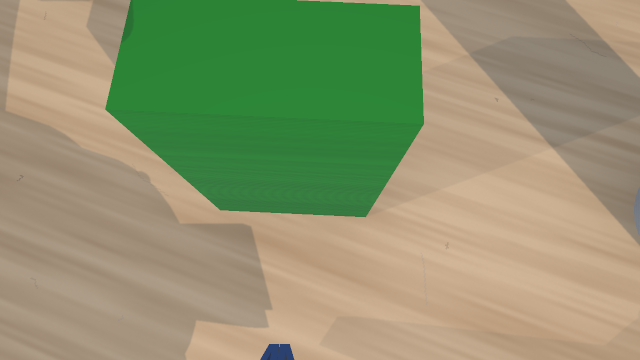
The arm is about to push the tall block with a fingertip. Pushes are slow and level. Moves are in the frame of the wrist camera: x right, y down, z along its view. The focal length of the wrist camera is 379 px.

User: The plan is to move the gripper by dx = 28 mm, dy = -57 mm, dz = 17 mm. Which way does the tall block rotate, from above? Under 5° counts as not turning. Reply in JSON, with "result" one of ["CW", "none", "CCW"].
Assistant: {"result": "CCW"}

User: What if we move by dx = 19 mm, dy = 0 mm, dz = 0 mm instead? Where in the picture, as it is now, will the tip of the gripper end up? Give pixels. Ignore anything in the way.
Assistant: (338, 355)
